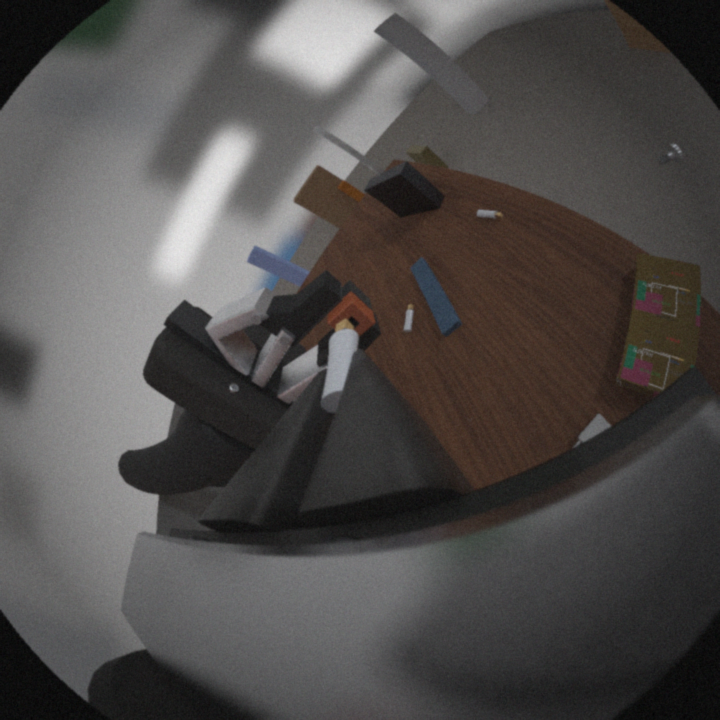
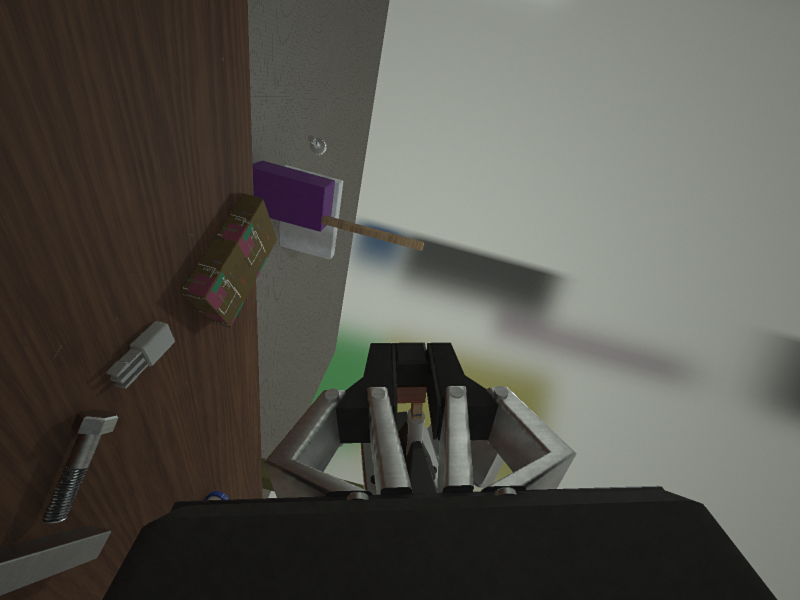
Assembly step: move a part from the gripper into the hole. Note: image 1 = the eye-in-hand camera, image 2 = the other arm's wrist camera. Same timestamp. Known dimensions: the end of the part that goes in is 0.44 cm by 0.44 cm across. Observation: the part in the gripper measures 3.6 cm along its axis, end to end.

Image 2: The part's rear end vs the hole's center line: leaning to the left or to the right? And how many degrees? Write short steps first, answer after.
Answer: Tip at (417, 401)
20 mm back along its center line: (415, 431)
If it were straight, that would be at (414, 428)
The difference has a component of 0.4 px to the right
At about 2.04 px/mm, that's 0.4 / 2.04 = 0.2 mm
Its rear end leans asin(0.2 / 20) = 1° that way, so its tip points to the left
Answer: Right, 1 deg
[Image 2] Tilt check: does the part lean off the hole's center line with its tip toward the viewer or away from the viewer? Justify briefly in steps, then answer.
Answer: Tip at (417, 401)
20 mm back along its center line: (415, 431)
If it were straight, that would be at (414, 428)
The difference has a component of 3.2 px toward the viewer
At about 1.77 px/mm, that's 3.2 / 1.77 = 1.8 mm
Its rear end leans asin(1.8 / 20) = 5° that way, so its tip points away from the viewer
Answer: Away
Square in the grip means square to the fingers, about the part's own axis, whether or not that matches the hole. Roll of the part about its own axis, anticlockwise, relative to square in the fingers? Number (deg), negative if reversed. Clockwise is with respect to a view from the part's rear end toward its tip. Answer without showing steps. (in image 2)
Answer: 0
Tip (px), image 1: (344, 325)
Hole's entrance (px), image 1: (351, 323)
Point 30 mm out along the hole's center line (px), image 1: (355, 374)
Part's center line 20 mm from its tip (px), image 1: (342, 362)
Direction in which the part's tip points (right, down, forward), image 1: [0.00, -0.66, 0.75]
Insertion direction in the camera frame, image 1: [-0.06, -0.61, 0.79]
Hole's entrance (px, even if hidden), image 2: (408, 392)
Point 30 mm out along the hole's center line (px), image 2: (406, 434)
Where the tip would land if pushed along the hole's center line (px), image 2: (417, 391)
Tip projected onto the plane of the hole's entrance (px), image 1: (344, 316)
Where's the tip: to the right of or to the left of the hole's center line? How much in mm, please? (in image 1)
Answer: Left, 2.5 mm
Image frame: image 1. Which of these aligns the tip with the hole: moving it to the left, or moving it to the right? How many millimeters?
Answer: Right, 2.5 mm
